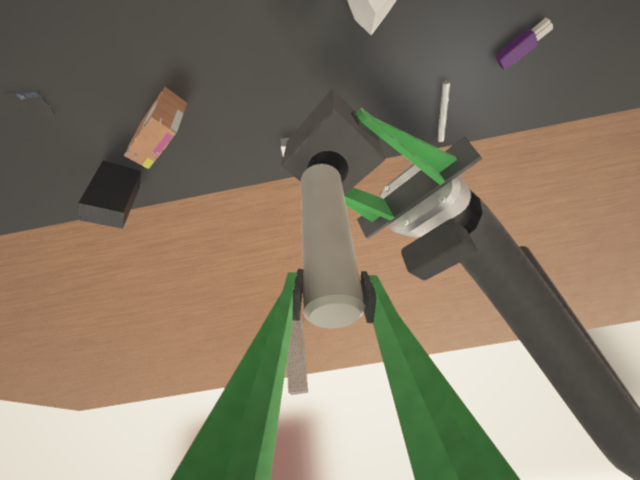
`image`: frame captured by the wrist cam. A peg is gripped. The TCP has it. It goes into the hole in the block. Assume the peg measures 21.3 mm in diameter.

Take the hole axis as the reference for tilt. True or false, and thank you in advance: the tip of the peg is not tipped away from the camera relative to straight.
True
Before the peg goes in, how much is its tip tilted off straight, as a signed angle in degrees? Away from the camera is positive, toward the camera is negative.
-4°
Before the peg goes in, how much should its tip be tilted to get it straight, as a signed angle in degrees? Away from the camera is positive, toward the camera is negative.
+4°
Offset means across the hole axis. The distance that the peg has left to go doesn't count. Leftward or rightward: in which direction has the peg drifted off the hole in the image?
Leftward
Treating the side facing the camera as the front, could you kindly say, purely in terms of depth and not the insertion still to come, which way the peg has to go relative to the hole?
Toward the front
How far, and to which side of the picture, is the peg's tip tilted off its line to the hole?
4° to the left
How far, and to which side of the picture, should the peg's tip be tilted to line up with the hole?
4° to the right
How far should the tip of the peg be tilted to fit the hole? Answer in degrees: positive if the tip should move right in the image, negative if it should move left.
+4°
